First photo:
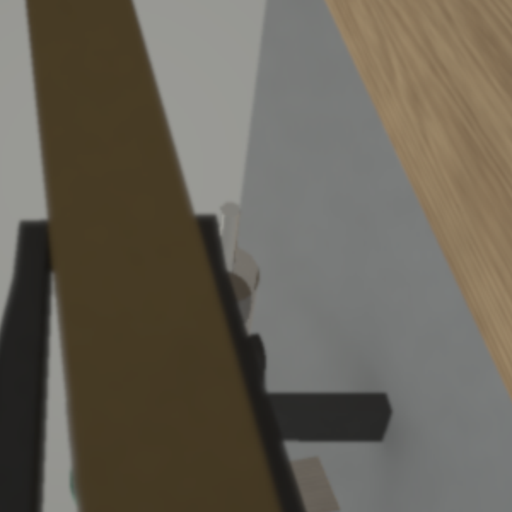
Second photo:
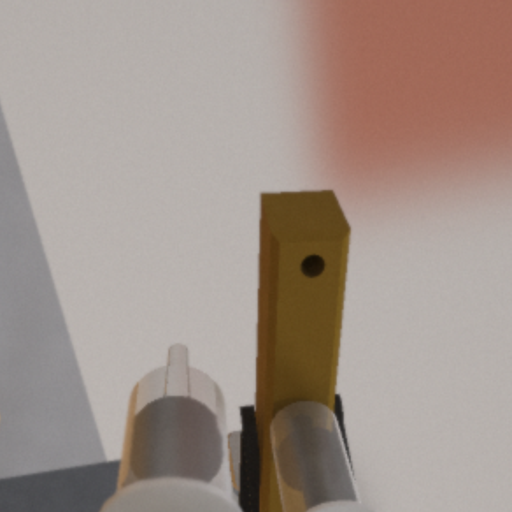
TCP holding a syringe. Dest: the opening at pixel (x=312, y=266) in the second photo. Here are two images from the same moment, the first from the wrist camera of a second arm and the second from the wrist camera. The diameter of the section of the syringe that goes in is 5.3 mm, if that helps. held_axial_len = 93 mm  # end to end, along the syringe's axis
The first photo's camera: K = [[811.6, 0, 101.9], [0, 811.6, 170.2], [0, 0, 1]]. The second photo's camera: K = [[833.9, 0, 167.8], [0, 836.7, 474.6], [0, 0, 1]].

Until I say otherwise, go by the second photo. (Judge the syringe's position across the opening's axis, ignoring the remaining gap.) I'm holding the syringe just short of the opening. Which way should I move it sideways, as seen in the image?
Right.
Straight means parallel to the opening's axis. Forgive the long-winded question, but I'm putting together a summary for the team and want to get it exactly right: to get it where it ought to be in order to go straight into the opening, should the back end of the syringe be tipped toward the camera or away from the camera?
Away
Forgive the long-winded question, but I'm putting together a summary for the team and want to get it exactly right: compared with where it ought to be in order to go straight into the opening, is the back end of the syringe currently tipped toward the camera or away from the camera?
Toward
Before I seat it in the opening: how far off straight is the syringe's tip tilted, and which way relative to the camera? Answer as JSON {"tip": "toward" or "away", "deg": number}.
{"tip": "away", "deg": 5}
